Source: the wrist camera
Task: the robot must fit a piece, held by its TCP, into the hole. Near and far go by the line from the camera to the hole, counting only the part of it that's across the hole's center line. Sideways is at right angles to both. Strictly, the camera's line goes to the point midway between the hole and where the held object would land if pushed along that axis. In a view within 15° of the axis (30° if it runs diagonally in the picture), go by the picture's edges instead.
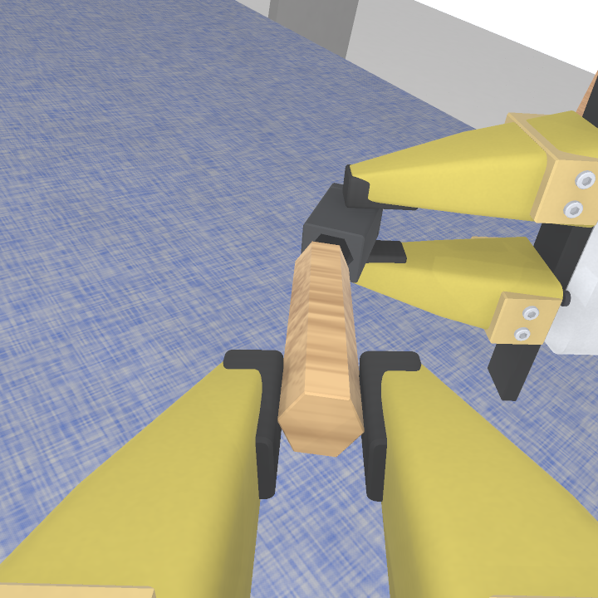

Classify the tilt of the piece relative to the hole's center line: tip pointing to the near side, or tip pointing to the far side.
Far side
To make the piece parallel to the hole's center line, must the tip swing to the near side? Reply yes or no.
Yes
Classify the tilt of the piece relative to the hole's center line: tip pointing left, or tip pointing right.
Left
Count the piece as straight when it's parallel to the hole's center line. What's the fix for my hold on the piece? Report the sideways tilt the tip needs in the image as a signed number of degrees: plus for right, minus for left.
11°
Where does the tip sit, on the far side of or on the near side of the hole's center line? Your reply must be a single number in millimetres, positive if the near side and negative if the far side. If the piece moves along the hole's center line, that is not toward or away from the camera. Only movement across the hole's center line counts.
10.1
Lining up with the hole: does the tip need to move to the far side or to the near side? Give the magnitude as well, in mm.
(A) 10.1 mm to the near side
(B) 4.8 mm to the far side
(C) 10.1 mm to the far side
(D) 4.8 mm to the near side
C
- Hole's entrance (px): x=330, y=254
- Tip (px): x=322, y=264
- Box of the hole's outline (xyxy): [309, 234, 352, 273]
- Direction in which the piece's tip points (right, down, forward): [0.03, -0.46, 0.89]
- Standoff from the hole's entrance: 20.4 mm
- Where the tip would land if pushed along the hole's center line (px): x=345, y=223
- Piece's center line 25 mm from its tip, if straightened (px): x=283, y=331
